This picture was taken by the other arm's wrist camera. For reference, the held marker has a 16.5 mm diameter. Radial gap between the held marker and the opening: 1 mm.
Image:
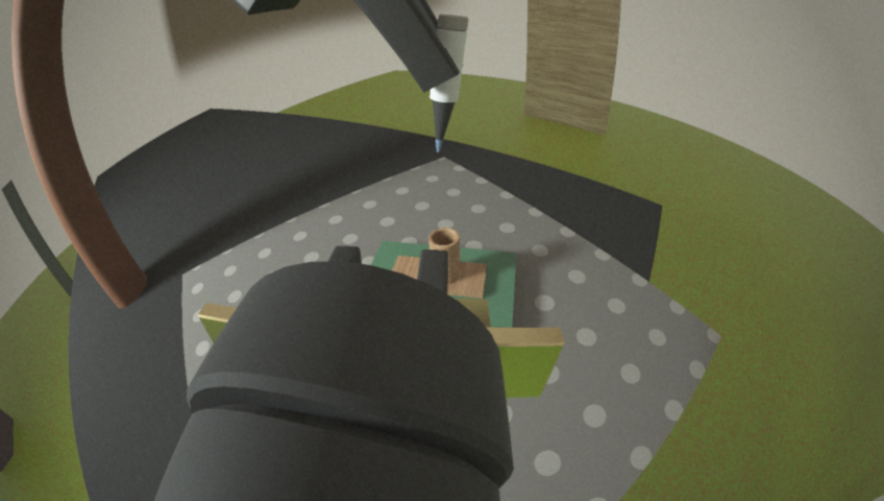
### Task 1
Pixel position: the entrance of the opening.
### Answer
(444, 236)
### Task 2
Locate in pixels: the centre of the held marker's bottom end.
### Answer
(438, 151)
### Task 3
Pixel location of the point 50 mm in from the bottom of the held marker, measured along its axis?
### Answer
(446, 76)
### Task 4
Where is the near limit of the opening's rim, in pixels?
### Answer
(444, 244)
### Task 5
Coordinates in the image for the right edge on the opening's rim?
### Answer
(456, 236)
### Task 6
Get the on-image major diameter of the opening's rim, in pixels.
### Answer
24 px
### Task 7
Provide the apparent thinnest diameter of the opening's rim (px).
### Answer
15 px
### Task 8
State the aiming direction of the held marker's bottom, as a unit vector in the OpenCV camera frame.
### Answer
[-0.10, 0.72, 0.68]
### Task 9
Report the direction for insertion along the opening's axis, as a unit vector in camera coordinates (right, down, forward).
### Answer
[0.06, 0.75, 0.66]
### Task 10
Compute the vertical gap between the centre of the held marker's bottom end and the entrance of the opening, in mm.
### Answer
70.6 mm
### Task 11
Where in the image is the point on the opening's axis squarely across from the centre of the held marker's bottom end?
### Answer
(438, 151)
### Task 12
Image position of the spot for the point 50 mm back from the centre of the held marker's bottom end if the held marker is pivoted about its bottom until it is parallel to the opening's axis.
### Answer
(432, 75)
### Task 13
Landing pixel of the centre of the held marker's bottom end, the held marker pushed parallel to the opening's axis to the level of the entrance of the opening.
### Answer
(443, 236)
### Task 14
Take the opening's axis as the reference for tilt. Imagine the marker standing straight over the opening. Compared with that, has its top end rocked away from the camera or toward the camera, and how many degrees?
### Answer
Toward the camera, 2 degrees.
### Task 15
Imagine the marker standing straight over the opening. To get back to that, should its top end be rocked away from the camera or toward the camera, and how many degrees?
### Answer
Away from the camera, 2 degrees.
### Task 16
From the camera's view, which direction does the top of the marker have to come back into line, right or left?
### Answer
Left
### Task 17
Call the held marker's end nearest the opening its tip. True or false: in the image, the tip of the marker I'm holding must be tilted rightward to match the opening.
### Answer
True
